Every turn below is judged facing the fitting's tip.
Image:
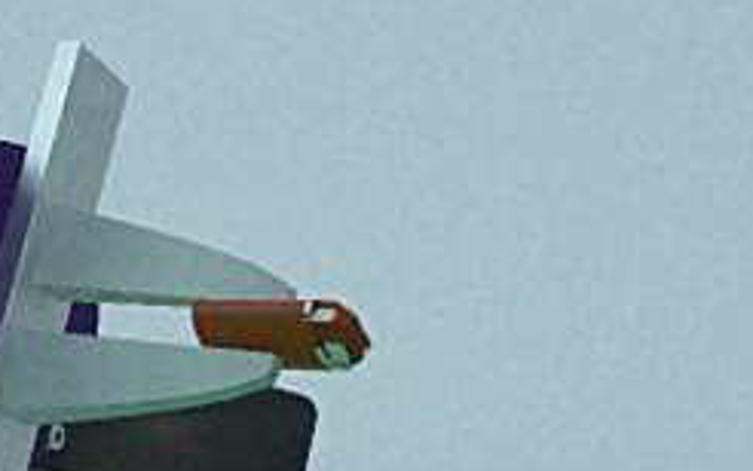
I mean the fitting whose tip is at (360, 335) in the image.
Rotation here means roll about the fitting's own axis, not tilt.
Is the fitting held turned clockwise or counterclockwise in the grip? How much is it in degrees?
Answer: 27° clockwise

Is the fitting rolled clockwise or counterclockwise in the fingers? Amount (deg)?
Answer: 27° clockwise
